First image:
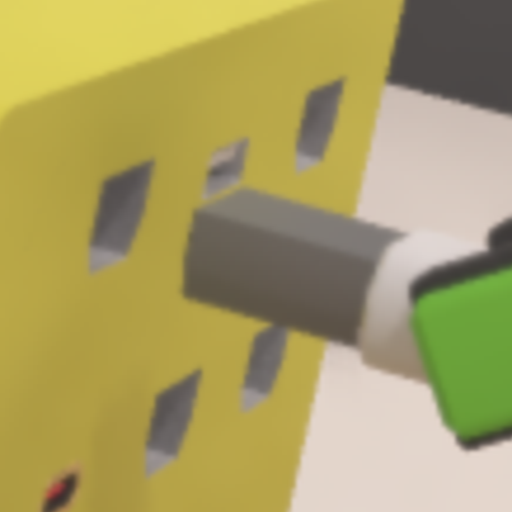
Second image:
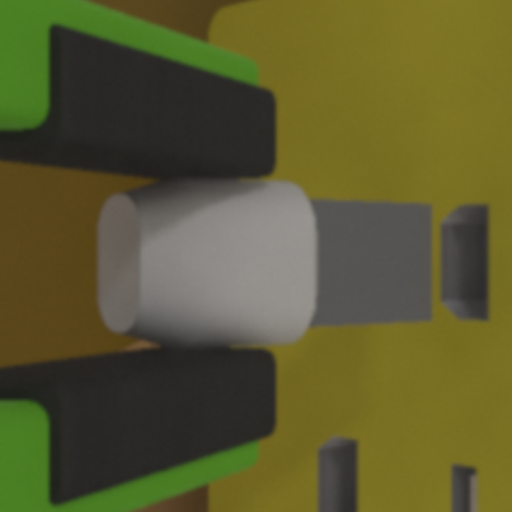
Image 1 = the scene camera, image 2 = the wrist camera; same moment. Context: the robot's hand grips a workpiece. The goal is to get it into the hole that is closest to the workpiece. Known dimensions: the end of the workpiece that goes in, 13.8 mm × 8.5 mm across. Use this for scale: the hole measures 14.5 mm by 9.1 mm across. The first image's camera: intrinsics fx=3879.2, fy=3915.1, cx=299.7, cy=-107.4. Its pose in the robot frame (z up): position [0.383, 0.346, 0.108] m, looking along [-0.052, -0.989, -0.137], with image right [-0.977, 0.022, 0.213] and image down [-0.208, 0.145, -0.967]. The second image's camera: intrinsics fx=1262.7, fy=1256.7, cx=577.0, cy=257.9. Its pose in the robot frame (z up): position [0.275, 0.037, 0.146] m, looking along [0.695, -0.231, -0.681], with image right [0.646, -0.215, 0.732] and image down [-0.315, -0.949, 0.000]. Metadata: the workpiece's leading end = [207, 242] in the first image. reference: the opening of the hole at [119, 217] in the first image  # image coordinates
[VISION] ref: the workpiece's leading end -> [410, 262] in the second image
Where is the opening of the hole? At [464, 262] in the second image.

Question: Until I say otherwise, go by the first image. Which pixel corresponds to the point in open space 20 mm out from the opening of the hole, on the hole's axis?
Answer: [326, 277]

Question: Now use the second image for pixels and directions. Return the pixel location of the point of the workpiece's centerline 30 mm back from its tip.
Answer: [183, 263]

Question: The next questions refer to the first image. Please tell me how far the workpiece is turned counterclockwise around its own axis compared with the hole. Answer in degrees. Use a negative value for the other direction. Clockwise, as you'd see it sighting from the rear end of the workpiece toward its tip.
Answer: 0

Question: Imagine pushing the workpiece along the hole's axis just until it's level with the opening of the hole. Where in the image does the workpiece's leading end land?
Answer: [119, 217]

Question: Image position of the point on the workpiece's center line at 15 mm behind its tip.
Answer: [364, 288]

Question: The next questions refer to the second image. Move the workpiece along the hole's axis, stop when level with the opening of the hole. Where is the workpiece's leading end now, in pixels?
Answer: [464, 262]

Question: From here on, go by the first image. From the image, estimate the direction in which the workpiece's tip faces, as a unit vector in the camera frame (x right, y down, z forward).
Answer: [-0.93, -0.24, 0.26]

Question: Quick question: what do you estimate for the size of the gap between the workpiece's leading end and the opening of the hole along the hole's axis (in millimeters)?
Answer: 8.6 mm

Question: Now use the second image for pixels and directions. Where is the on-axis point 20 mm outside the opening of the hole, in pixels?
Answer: [332, 262]
